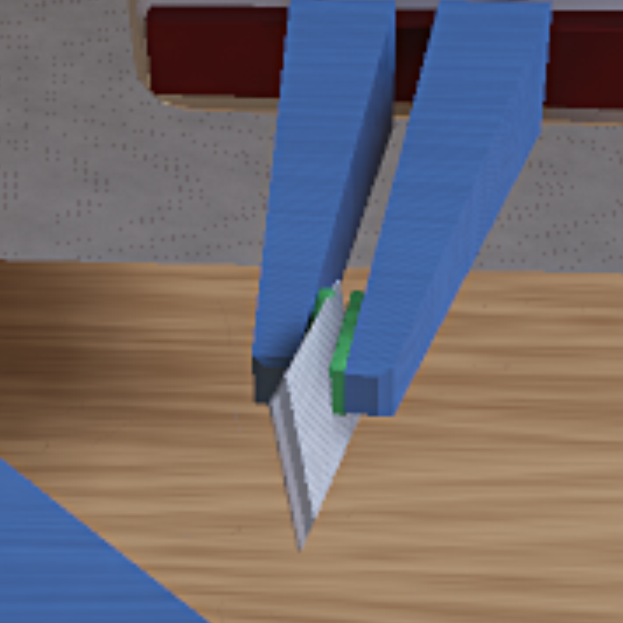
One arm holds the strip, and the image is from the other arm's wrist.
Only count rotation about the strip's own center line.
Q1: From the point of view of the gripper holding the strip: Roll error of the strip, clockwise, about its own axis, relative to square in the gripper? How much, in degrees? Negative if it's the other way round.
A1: +13
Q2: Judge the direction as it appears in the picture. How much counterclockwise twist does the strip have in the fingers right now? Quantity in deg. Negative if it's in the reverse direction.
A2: +13
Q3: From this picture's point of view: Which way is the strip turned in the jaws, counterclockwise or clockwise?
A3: counterclockwise
